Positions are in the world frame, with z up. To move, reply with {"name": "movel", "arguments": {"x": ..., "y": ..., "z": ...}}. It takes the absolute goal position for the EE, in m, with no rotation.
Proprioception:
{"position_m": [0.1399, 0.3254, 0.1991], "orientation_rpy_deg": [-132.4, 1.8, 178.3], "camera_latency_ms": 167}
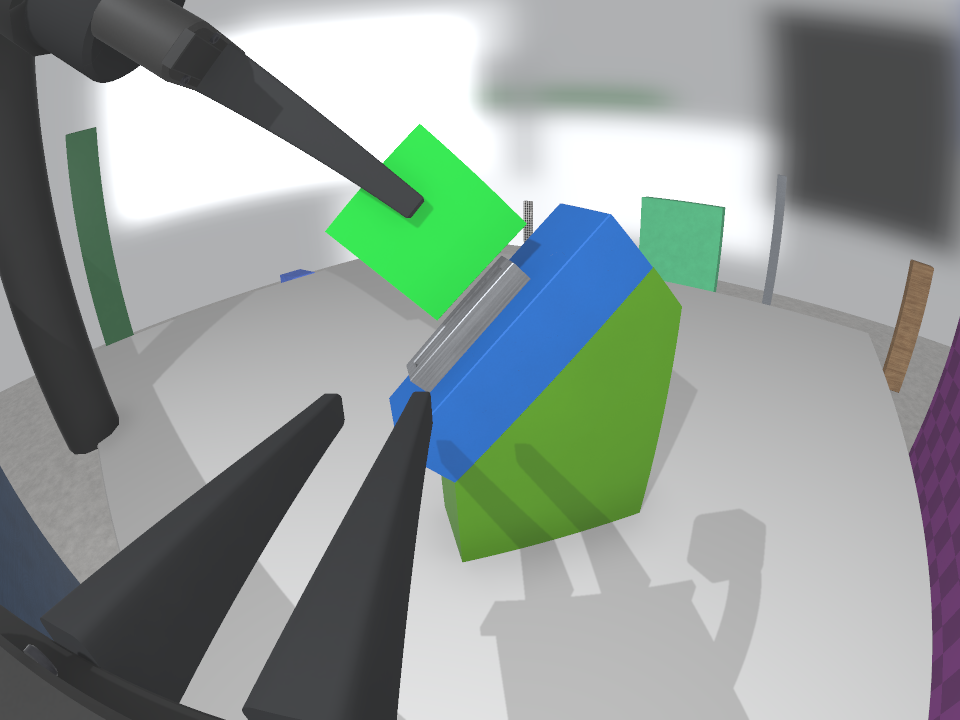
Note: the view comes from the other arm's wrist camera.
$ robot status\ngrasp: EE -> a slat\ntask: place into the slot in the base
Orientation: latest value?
[-132.4, 1.8, 178.3]
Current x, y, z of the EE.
[0.1399, 0.3254, 0.1991]
